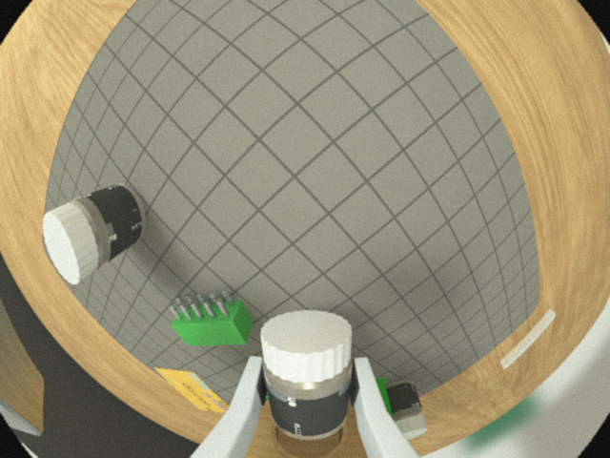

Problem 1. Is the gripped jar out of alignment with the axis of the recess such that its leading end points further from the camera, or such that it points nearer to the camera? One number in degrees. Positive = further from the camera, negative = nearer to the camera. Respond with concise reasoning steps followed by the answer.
If it were straight, the gripped jar would be seen about 21° from end-on
It's seen about 39° from end-on
Its tail end leans 39 - 21 = 18° further from the camera, so its leading end points nearer to the camera
Answer: -18
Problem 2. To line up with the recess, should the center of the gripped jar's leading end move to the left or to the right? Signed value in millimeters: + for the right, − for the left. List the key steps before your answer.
Leading end at (309, 414), recess at (309, 429)
Gap along the axis ≈ 29.3 mm
Pushed straight in, it lands at (309, 430)
Its miss has a component of 0.0 px to the left
Scale that way ≈ 1.82 px/mm
Offset = 0.0 / 1.82 = 0.0 mm
Answer: 0.0
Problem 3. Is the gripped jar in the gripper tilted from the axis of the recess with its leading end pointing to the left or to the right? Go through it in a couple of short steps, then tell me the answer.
Leading end at (309, 414)
30 mm back along its center line: (307, 368)
If it were straight, that would be at (310, 385)
The difference has a component of 4.0 px to the left
At about 2.71 px/mm, that's 4.0 / 2.71 = 1.5 mm
Its tail end leans asin(1.5 / 30) = 3° that way, so its leading end points to the right
Answer: Right
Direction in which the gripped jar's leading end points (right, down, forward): [0.04, 1.00, 0.06]
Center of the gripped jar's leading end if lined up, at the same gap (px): (309, 412)
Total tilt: 18°
